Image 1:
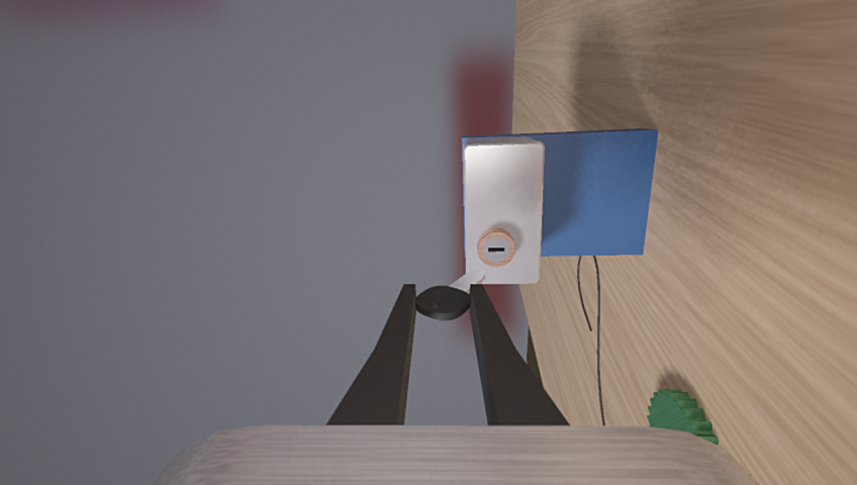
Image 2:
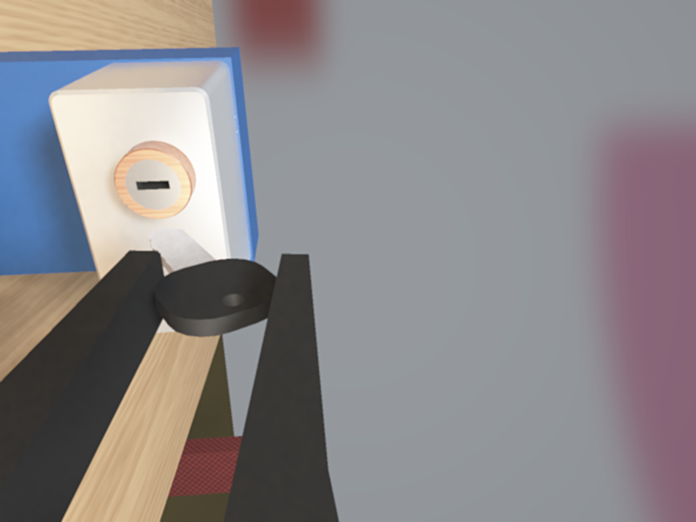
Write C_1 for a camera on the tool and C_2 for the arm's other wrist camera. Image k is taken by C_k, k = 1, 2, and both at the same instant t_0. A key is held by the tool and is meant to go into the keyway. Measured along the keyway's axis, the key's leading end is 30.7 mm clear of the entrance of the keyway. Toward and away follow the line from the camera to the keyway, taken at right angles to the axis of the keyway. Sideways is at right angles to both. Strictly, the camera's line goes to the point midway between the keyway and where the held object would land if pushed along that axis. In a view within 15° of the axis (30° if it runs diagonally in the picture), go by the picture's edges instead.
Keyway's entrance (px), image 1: [496, 249]
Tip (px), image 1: [482, 272]
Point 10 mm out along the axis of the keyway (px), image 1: [498, 256]
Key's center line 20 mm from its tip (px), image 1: [459, 289]
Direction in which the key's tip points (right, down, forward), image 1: [0.59, -0.29, 0.76]
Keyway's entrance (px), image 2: [153, 185]
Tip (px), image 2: [159, 233]
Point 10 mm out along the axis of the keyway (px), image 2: [143, 199]
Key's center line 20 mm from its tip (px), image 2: [192, 267]
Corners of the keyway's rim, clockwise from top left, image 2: [135, 181], [168, 180], [170, 188], [137, 190]
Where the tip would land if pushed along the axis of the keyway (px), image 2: [186, 184]
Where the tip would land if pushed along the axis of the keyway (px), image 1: [480, 249]

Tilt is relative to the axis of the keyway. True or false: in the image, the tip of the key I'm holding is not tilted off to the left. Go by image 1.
True

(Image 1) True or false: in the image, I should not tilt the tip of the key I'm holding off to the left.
False

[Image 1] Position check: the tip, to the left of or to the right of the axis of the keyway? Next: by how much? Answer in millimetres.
Left, 8.7 mm

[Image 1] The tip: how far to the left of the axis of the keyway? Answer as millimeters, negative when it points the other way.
8.7

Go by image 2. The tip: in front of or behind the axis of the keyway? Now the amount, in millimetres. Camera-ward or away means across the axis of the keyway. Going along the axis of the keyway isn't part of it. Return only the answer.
In front, 5.3 mm

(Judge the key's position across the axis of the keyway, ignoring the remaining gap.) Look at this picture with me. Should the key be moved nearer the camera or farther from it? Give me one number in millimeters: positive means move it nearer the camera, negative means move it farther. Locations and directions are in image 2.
-5.3 mm

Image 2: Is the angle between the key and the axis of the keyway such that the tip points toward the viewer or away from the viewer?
Away

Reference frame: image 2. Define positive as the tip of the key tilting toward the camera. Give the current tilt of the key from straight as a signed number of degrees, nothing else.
-22
